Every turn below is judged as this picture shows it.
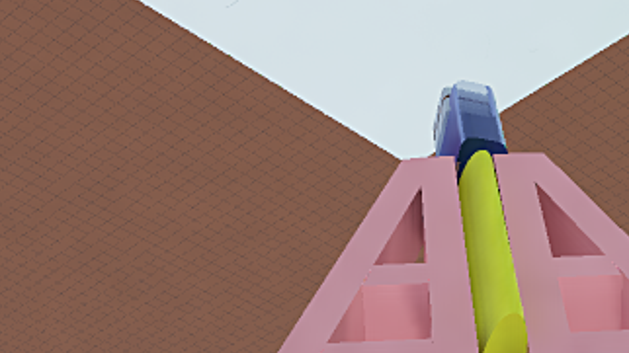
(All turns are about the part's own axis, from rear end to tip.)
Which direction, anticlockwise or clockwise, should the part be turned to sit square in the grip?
Anticlockwise
